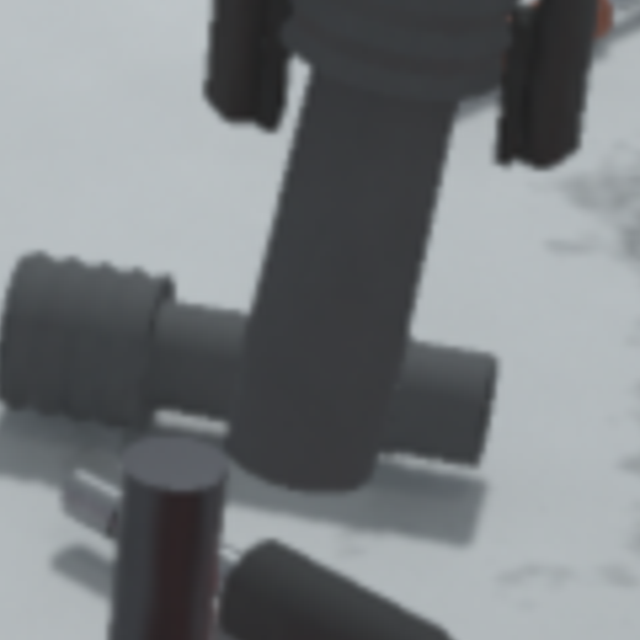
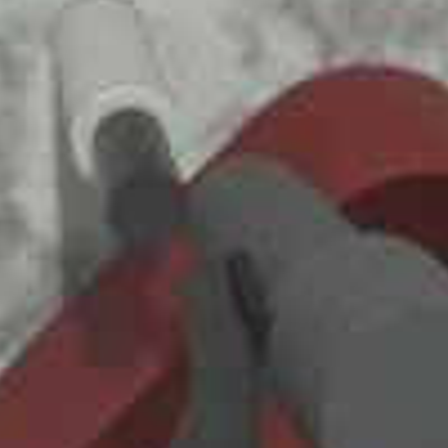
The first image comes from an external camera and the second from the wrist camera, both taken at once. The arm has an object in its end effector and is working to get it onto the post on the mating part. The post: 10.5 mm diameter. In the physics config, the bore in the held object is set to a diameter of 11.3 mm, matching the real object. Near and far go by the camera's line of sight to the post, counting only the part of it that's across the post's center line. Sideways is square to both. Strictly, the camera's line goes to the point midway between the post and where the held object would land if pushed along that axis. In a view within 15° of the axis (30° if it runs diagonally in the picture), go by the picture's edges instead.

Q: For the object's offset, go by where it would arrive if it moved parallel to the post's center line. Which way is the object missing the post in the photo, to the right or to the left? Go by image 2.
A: It's missing it to the right.
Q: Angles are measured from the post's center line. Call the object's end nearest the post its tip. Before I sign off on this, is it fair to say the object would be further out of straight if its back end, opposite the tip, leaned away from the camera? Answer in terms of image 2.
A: No
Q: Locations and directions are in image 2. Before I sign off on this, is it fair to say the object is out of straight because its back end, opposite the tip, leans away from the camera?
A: No
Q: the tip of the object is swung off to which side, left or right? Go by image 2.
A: left
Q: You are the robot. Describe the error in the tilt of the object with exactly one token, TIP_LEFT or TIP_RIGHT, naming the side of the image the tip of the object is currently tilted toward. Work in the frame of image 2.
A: TIP_LEFT
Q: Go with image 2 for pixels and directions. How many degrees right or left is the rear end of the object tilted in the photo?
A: 7° right.
